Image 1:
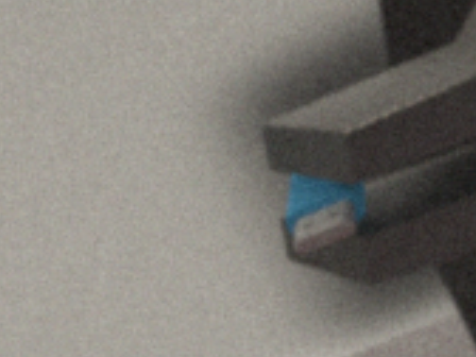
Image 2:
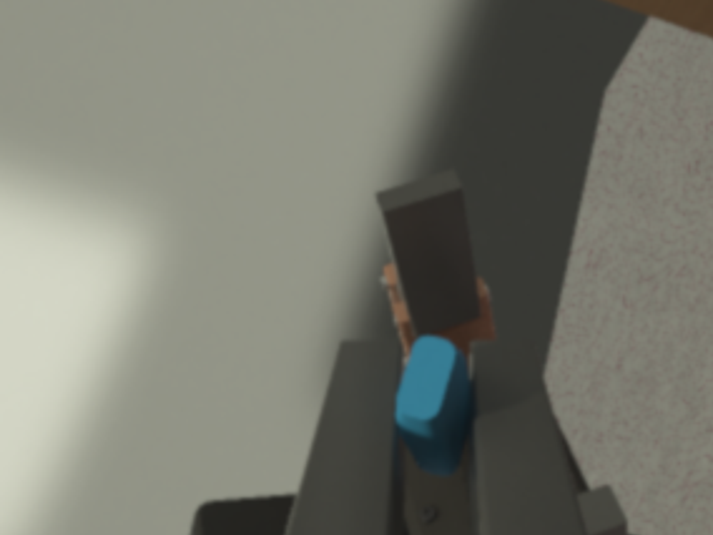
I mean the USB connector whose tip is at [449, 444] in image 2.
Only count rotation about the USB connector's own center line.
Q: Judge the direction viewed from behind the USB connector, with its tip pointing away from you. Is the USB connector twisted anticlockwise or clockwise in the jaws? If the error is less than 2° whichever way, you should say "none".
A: clockwise

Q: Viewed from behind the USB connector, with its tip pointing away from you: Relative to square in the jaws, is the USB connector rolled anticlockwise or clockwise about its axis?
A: clockwise
